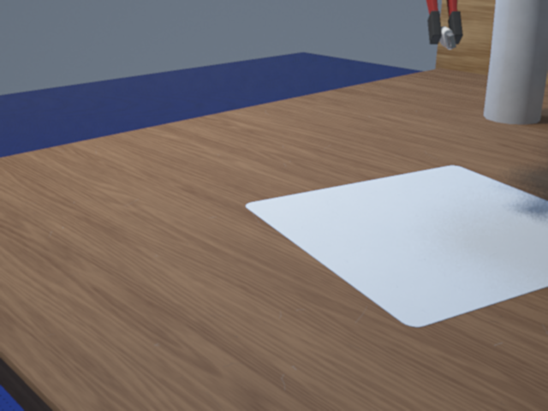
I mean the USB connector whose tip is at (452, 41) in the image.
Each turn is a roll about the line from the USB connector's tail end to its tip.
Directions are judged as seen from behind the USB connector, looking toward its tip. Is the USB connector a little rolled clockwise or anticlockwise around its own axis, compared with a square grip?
Clockwise
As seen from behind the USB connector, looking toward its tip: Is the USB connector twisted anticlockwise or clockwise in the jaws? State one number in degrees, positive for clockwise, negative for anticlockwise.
18
